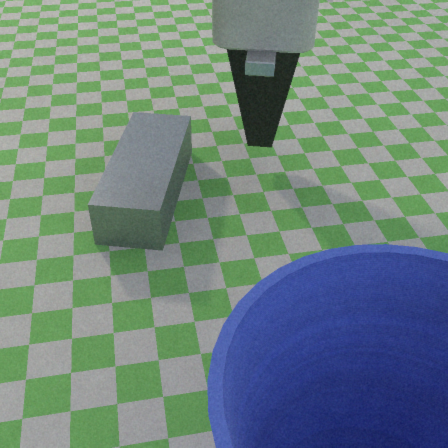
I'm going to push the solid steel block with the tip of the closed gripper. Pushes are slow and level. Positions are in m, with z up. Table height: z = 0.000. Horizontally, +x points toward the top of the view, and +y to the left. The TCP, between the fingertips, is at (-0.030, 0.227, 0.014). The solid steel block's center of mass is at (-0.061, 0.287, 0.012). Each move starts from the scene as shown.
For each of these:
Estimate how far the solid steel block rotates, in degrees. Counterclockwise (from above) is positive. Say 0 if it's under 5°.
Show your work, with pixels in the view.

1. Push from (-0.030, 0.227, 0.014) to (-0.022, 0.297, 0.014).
Center of mass: (146, 175)
Path: (260, 141) to (136, 132)
Looking along the push, its line passes 0.038 m right of the center of mass.
Pushing on the right turns it counterclockwise.
Answer: 38

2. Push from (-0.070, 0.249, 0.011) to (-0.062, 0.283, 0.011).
Center of mass: (146, 175)
Path: (221, 188) to (155, 177)
The line of the push goes through the center of mass.
That leaves almost no lever to turn it.
Answer: 0

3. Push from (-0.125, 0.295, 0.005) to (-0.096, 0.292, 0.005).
Center of mass: (146, 175)
Path: (114, 272) to (130, 229)
Looking along the push, its line passes 0.001 m left of the center of mass.
That leaves almost no lever to turn it.
Answer: 0
